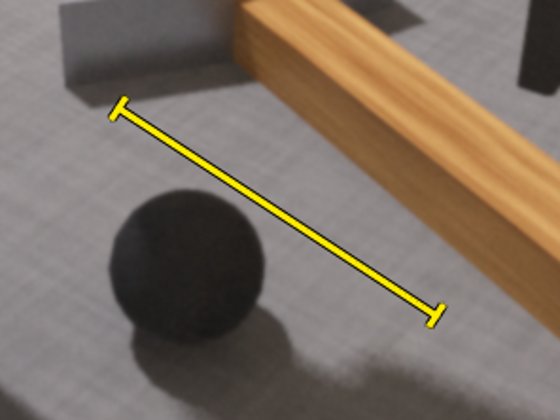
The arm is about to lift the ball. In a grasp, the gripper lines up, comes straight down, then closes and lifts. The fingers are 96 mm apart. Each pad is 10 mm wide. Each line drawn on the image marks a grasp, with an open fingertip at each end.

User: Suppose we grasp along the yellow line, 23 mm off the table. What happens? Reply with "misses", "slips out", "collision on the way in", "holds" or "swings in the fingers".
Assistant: misses
